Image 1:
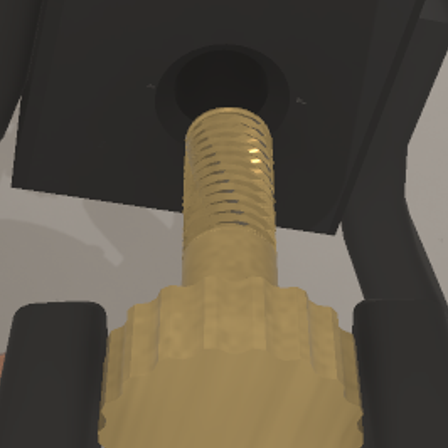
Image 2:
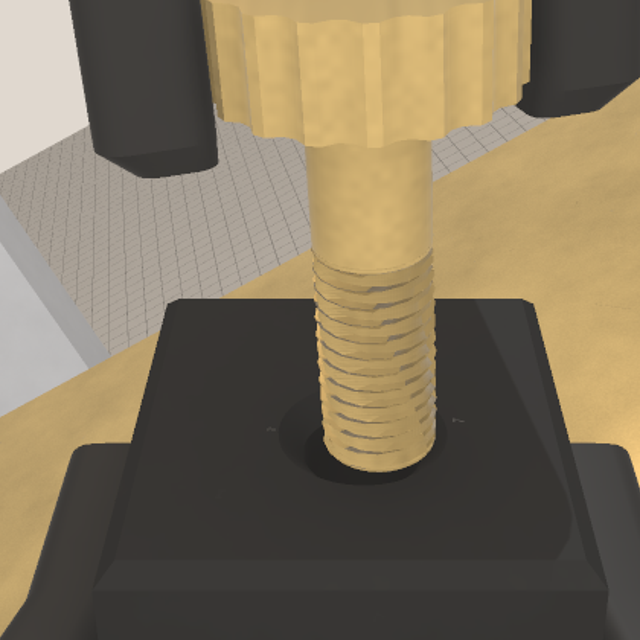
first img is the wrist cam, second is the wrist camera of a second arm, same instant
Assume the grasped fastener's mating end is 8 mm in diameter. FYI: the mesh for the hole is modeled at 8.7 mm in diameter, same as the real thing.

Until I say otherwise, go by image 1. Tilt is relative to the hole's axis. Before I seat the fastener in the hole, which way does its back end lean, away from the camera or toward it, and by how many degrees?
Away from the camera, by 2 degrees.
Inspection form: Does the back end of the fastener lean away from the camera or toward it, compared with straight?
The back end leans 2° away from the camera.
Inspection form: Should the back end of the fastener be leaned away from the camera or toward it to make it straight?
The back end should be leaned 2° toward the camera.
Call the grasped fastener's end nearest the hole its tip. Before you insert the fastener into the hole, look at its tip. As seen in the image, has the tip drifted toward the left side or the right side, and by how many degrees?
The right side, 3 degrees
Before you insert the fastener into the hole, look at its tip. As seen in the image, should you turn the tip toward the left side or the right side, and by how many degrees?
The left side, 3 degrees
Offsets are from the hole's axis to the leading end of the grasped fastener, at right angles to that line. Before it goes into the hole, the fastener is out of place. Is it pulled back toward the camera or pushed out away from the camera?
Pushed out
